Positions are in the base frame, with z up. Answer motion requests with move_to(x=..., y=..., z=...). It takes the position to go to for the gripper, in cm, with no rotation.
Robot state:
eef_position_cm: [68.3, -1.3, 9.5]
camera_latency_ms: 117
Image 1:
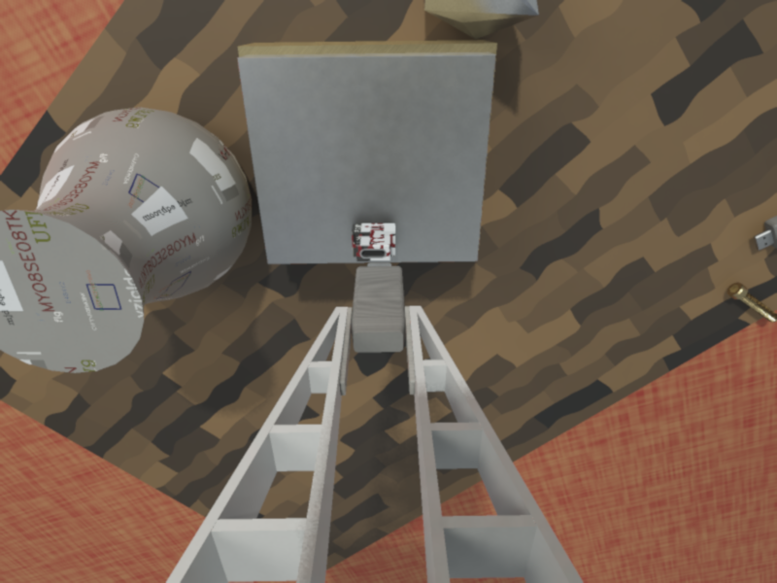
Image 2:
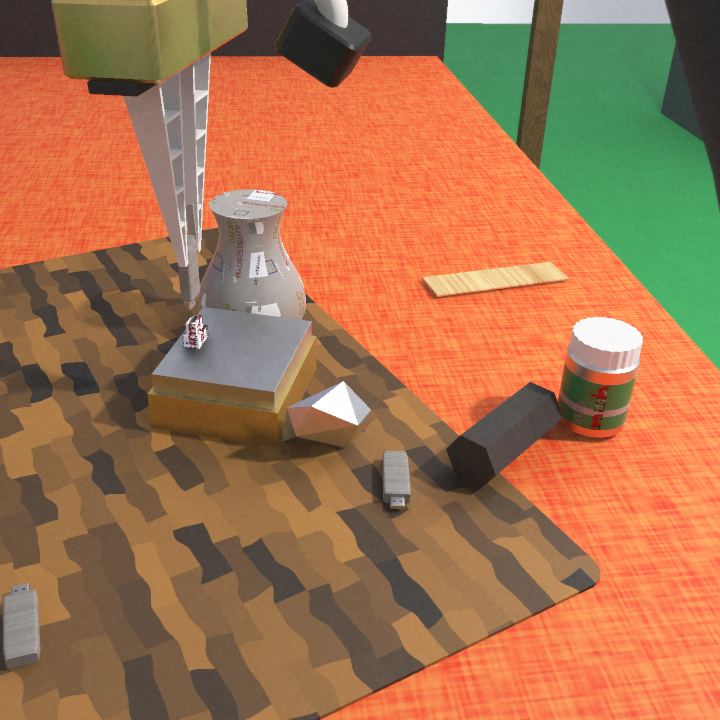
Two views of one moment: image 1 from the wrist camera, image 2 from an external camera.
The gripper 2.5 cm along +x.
move_to(x=70.8, y=-1.3, z=9.5)
